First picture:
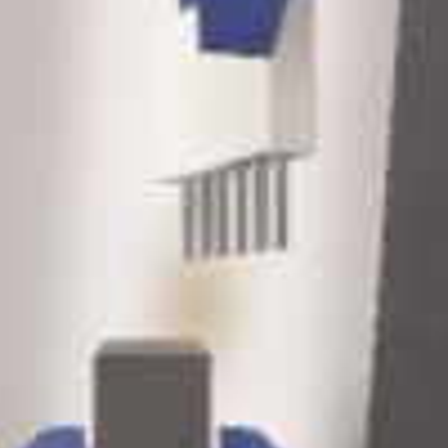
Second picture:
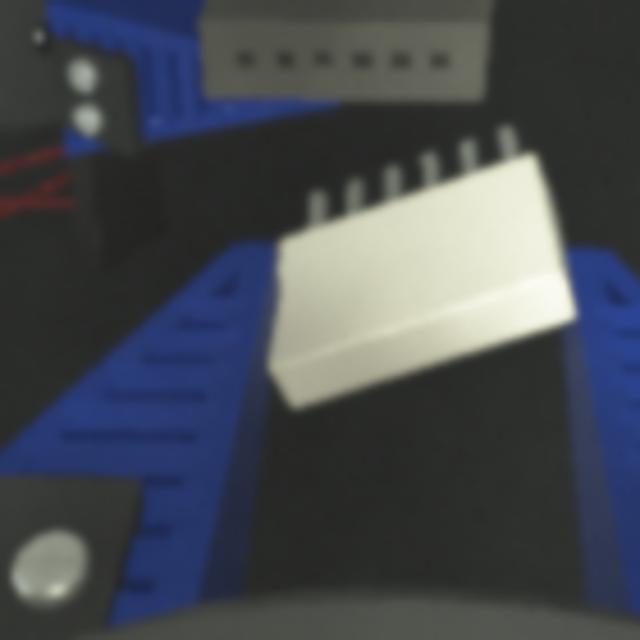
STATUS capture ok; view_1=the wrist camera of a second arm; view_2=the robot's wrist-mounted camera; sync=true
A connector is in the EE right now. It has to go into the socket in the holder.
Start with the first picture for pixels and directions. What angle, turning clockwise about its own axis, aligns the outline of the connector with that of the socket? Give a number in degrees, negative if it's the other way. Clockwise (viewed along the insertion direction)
22
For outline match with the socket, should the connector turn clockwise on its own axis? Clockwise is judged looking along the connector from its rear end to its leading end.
Yes
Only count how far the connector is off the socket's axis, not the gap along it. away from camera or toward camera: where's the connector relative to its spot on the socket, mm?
away from camera, 9.4 mm
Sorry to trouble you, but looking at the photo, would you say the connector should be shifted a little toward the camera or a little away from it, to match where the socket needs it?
toward
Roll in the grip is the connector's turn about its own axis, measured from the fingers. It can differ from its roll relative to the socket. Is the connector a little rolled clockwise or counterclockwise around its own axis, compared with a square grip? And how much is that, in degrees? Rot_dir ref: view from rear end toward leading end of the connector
22 degrees counterclockwise
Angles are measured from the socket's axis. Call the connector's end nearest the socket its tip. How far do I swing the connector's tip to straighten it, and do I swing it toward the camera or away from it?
2°, away from the camera
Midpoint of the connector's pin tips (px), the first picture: (229, 256)
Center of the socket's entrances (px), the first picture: (151, 345)
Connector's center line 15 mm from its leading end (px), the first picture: (230, 134)
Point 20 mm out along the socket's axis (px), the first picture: (151, 167)
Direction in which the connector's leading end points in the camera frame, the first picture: [-0.01, 0.99, -0.13]
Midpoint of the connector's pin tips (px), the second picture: (412, 165)
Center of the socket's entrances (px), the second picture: (343, 61)
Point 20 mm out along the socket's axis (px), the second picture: (335, 144)
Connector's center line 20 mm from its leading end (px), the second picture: (418, 268)
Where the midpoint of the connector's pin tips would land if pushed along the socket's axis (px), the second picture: (412, 123)
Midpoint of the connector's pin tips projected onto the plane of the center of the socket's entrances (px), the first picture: (230, 341)
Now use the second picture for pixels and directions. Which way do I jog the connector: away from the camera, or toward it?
toward
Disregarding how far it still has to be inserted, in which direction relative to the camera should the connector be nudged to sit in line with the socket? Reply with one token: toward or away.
toward
